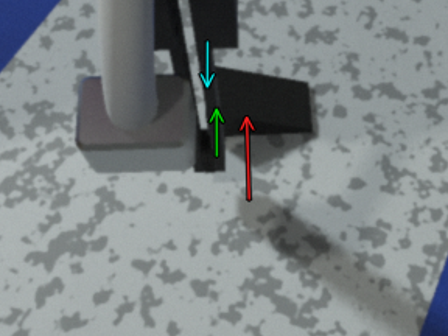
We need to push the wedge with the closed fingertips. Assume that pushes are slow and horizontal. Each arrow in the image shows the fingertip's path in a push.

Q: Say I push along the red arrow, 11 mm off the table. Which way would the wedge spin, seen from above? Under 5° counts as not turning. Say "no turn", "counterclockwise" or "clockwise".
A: no turn

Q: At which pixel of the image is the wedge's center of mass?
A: (246, 103)

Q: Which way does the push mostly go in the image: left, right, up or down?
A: up
